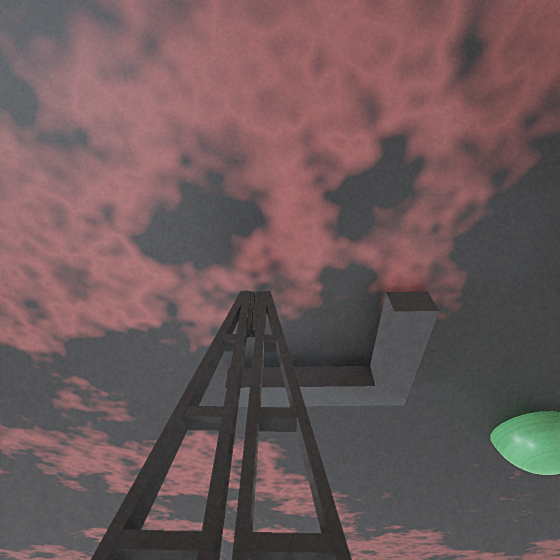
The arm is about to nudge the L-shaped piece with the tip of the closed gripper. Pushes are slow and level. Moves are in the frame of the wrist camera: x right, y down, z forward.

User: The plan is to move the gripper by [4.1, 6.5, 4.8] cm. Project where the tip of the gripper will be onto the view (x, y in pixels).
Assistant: [336, 406]

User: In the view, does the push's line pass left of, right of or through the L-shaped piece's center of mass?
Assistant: Left of it

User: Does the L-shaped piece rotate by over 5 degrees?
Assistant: Yes.

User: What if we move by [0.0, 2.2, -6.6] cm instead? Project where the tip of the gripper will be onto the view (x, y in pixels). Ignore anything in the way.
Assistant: [228, 428]
